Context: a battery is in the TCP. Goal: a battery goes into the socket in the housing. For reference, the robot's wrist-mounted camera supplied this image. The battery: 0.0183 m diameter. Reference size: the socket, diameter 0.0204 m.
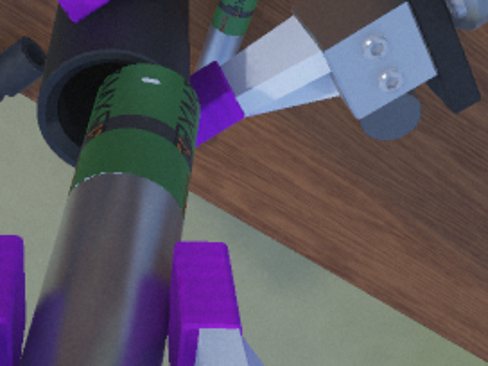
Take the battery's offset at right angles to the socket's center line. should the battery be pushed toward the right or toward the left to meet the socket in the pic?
toward the left
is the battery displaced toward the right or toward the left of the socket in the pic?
toward the right
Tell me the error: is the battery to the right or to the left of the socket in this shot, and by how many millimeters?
To the right, 6.0 millimeters
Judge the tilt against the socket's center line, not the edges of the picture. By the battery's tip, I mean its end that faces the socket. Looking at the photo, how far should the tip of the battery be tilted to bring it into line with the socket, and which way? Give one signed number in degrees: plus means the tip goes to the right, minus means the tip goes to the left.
-5.6°
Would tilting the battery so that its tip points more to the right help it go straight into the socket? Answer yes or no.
no
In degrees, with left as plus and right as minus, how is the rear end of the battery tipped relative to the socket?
+5.6°
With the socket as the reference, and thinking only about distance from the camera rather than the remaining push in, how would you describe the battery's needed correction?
Further from the camera
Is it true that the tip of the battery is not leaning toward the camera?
No
